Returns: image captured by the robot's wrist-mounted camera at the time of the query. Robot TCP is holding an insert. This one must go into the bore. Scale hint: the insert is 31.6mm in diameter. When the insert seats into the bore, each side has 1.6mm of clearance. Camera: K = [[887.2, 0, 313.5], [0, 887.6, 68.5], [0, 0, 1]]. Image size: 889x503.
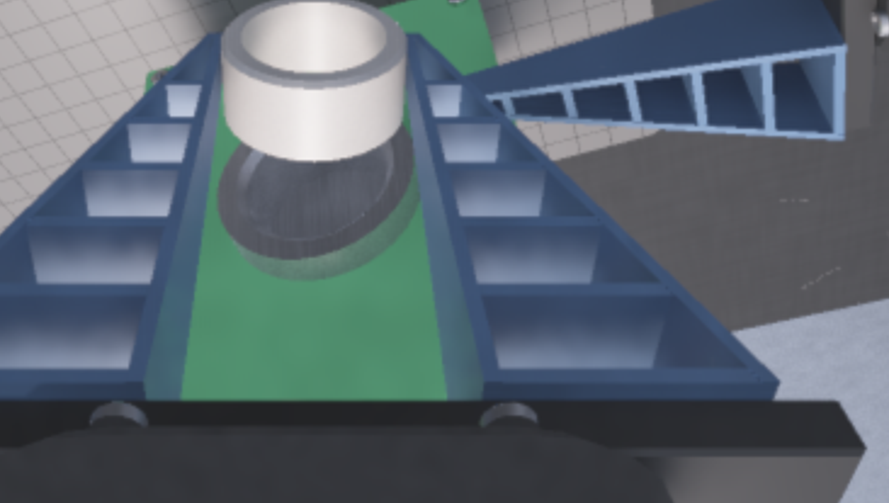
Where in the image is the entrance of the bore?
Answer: [313, 172]
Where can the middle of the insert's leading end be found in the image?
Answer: [313, 107]
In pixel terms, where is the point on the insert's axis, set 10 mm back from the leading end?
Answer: [313, 58]
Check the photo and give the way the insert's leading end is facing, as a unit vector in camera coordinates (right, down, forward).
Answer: [0.00, 0.86, 0.52]
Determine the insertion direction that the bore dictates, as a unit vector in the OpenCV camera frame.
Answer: [0.30, 0.71, 0.64]
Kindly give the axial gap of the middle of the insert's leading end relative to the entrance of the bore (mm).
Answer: 45.3
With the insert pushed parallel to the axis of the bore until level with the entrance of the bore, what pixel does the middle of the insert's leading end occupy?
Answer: [378, 254]
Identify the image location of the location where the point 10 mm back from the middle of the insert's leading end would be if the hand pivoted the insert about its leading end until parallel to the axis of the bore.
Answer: [296, 66]
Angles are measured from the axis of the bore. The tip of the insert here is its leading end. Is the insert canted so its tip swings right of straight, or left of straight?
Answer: Left
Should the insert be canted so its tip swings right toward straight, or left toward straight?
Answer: Right
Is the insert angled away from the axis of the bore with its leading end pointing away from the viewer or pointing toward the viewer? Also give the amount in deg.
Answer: 6° toward
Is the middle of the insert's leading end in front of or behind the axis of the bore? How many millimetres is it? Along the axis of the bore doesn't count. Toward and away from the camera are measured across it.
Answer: 29.7 mm in front
